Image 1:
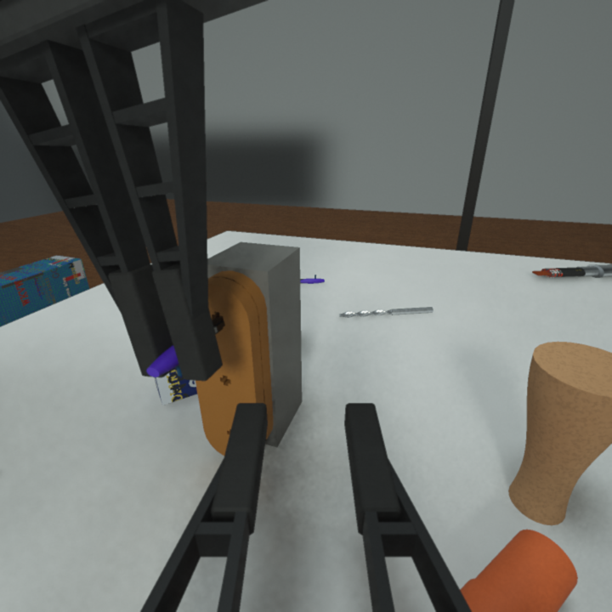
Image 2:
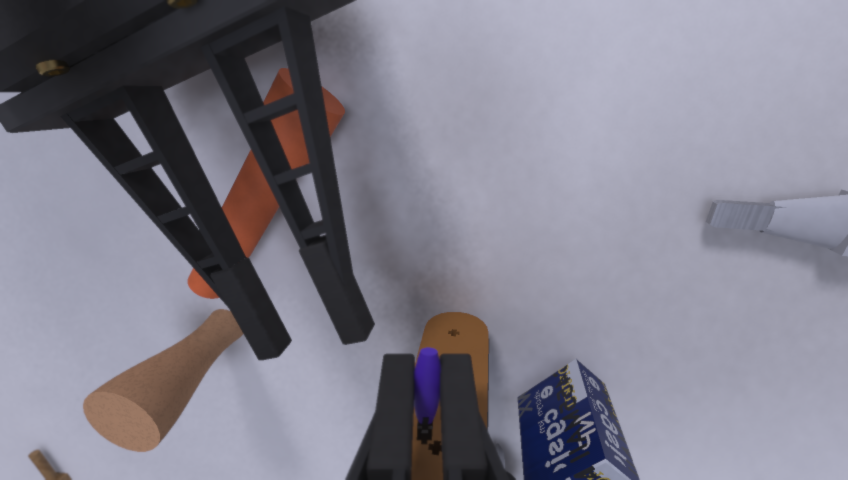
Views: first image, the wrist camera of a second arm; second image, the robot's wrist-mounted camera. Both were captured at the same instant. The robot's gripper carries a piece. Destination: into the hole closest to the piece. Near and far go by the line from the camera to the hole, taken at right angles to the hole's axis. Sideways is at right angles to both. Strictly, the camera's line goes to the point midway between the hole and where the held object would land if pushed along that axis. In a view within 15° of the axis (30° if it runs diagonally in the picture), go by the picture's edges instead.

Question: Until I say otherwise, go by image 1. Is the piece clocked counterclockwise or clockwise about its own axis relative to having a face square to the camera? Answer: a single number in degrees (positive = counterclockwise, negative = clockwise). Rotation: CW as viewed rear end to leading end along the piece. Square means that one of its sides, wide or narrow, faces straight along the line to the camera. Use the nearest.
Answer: -30
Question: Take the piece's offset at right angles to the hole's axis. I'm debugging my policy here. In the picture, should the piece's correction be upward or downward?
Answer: Upward
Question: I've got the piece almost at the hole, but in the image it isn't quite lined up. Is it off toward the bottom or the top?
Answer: bottom
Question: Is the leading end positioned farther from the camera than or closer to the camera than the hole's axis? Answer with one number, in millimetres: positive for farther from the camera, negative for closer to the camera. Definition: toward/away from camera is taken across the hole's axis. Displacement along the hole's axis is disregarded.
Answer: -2.7
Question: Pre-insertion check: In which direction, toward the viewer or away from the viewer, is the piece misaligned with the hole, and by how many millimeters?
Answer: Toward the viewer, 2.7 mm
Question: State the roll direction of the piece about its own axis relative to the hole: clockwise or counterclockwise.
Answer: counterclockwise
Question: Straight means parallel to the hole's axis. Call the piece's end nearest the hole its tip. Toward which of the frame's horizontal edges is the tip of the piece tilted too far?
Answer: Toward the bottom edge
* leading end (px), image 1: [219, 322]
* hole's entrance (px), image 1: [217, 317]
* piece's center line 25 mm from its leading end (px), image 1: [162, 365]
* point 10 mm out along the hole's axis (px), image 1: [199, 332]
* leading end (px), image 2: [424, 437]
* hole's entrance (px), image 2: [436, 447]
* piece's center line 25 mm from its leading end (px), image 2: [428, 362]
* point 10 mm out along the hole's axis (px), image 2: [437, 420]
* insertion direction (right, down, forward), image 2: [-0.01, 0.91, 0.42]
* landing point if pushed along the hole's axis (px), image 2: [424, 447]
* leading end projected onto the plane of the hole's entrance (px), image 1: [225, 317]
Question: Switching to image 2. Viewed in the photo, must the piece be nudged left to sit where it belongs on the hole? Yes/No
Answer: No
